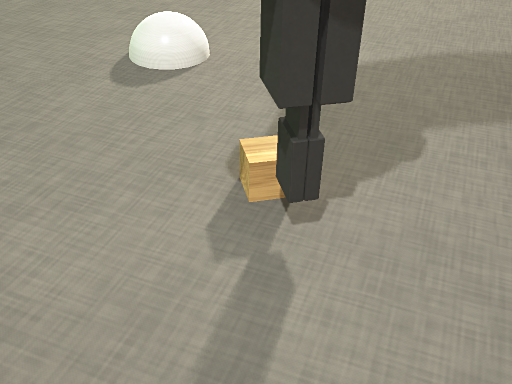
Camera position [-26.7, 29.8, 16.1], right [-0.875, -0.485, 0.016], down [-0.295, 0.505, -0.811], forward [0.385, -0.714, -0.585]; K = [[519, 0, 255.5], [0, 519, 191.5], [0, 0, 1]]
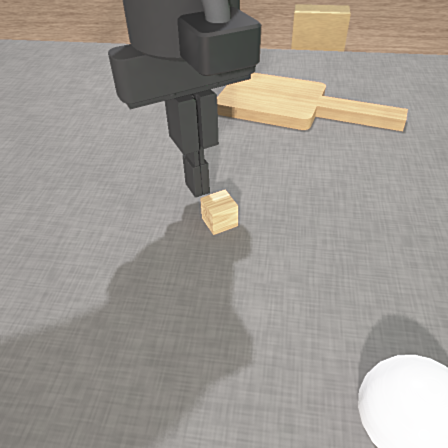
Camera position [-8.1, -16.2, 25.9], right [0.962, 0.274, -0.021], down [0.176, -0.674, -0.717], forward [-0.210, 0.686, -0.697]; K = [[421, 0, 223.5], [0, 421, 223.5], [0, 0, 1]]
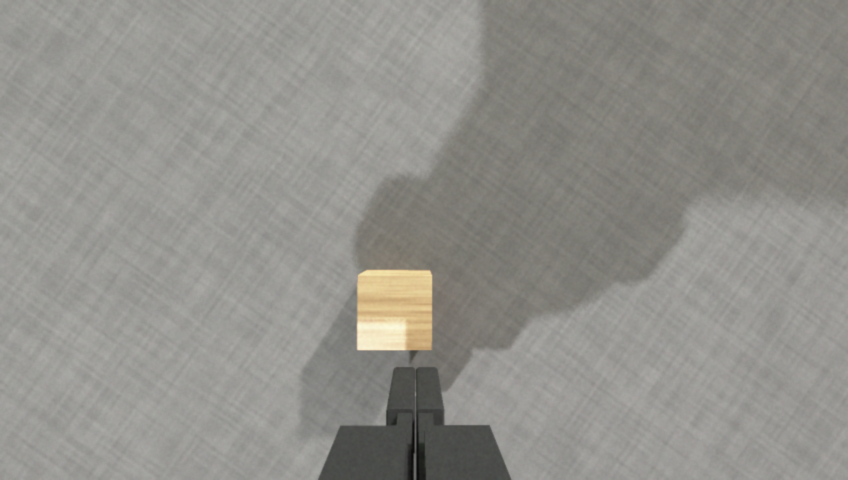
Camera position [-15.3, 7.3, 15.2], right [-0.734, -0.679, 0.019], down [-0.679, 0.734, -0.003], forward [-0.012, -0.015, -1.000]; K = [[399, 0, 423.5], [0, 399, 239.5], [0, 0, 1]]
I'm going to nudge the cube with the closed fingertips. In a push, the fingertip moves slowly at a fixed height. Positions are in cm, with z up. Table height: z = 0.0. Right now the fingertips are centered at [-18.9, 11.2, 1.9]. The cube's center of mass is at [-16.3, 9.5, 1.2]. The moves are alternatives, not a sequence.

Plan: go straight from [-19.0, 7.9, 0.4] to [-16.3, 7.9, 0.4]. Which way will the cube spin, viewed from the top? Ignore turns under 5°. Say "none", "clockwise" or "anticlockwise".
anticlockwise

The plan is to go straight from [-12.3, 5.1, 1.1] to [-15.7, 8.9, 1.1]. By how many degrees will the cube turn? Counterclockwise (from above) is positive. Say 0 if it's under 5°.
0

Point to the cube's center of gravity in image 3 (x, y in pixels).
[396, 306]
